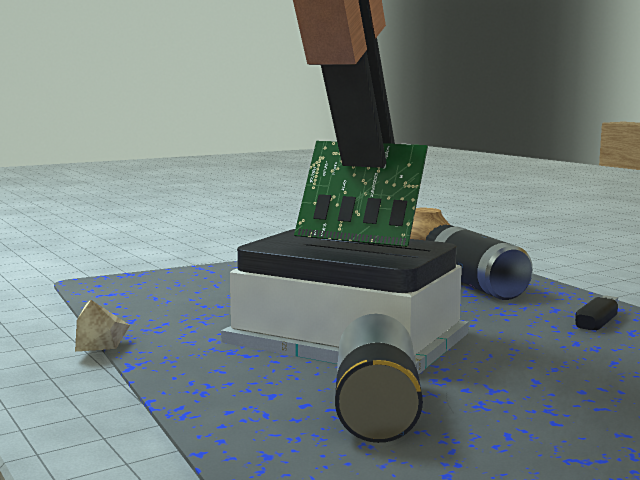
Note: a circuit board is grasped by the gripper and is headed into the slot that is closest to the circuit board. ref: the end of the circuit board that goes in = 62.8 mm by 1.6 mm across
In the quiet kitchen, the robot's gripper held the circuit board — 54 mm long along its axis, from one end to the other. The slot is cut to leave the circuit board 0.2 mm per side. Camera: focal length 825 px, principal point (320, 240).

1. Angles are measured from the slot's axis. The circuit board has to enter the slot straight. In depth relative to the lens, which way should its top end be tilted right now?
Toward the lens
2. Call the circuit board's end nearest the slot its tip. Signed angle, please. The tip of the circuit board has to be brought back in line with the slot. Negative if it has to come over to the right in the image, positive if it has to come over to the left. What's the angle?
-11.3°
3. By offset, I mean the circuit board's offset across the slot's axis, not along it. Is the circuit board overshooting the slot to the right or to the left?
left
